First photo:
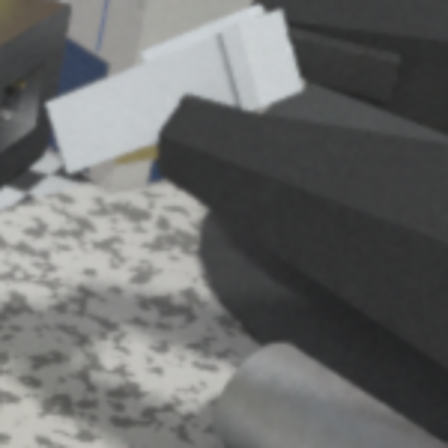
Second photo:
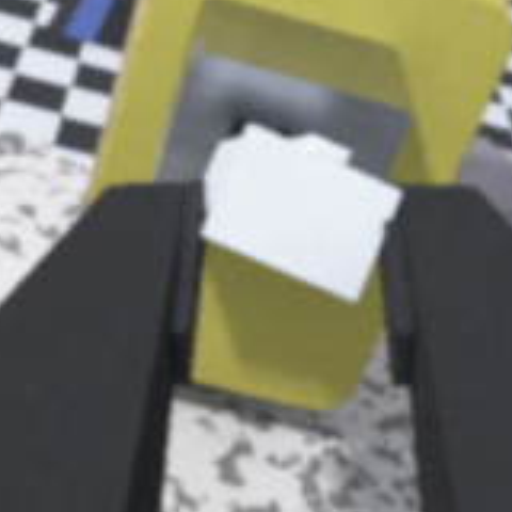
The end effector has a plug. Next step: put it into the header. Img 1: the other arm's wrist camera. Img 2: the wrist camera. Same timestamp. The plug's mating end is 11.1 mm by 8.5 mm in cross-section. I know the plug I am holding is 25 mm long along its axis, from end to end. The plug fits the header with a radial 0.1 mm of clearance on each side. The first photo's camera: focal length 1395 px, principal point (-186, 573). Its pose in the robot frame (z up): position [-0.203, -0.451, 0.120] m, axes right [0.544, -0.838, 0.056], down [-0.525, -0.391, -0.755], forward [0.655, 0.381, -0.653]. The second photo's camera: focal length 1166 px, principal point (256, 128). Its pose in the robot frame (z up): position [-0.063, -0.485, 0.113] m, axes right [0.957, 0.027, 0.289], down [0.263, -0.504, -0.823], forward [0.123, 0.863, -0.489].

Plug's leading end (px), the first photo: (77, 131)
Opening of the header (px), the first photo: (20, 108)
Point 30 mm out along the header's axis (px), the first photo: (250, 176)
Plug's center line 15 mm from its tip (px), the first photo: (189, 88)
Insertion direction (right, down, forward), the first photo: [-0.84, -0.39, 0.38]
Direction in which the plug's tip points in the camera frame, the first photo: [-0.73, 0.11, 0.68]
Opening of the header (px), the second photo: (275, 165)
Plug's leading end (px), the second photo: (254, 207)
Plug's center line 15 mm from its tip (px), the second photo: (281, 210)
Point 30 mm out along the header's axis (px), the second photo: (270, 364)
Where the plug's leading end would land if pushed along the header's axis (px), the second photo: (256, 159)
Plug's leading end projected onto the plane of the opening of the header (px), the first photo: (13, 112)

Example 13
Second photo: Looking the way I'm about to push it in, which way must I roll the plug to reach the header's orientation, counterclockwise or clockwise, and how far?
Counterclockwise, 9°.

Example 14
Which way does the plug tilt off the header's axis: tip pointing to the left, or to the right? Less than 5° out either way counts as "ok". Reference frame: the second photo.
Left

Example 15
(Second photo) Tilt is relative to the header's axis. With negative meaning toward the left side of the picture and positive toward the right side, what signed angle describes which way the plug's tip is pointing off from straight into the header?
-9°

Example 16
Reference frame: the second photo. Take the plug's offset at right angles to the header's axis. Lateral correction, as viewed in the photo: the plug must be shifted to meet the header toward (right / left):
Right

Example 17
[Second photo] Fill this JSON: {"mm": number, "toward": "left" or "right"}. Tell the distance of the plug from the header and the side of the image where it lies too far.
{"mm": 2, "toward": "left"}

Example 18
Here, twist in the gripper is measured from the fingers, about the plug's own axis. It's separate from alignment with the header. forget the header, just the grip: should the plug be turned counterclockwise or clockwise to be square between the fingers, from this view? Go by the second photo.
counterclockwise

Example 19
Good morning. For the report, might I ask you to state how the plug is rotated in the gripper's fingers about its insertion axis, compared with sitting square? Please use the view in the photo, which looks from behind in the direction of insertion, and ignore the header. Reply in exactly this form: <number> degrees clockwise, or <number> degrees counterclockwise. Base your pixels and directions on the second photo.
23 degrees clockwise

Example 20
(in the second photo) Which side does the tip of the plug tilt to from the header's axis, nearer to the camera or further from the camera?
Further

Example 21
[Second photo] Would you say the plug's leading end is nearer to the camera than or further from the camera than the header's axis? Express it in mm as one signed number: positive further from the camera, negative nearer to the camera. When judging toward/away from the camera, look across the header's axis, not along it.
-1

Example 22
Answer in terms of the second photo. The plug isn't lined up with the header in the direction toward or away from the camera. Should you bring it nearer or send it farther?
Farther
